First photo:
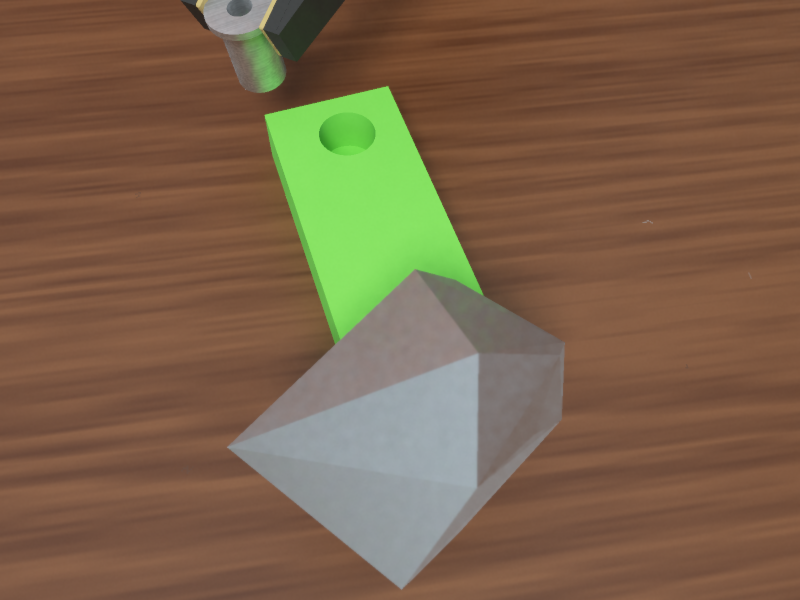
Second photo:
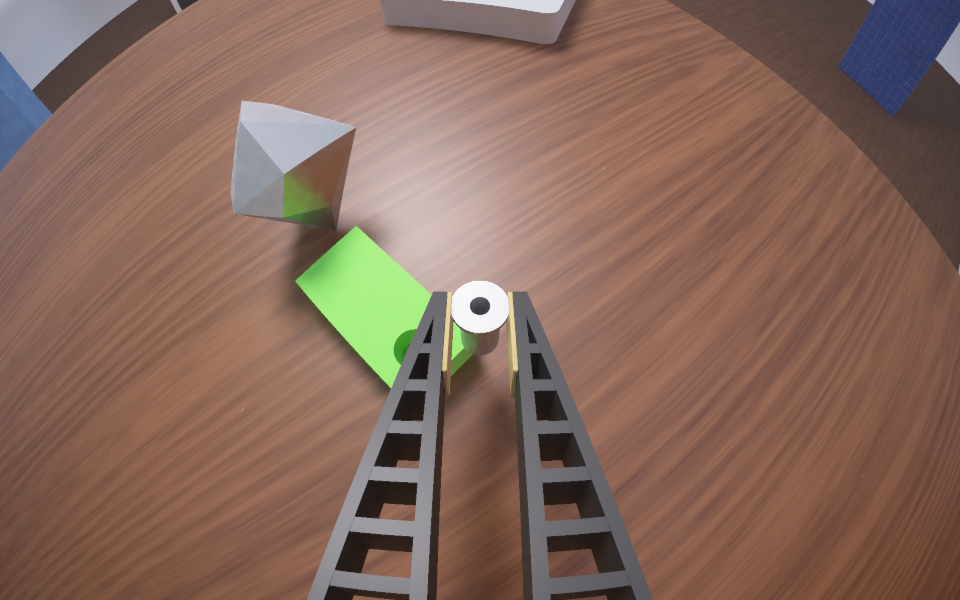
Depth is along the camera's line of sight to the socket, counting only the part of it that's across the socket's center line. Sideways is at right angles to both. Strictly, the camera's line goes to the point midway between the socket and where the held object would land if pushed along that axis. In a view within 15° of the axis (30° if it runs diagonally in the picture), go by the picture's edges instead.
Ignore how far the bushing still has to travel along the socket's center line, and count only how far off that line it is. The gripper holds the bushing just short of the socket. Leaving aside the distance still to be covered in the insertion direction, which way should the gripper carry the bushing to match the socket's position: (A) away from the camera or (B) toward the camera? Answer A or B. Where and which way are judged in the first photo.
B
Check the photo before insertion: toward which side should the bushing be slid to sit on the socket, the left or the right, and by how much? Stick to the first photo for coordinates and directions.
The right, 20.6 mm
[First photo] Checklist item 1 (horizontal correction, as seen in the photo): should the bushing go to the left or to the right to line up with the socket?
Right
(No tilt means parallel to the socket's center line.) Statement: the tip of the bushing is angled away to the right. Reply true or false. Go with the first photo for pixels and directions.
true
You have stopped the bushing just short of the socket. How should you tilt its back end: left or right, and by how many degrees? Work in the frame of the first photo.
Right, 6°
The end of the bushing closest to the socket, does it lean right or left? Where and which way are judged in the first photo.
It leans right.
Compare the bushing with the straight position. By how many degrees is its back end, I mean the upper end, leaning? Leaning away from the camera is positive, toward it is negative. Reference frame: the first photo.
-4°
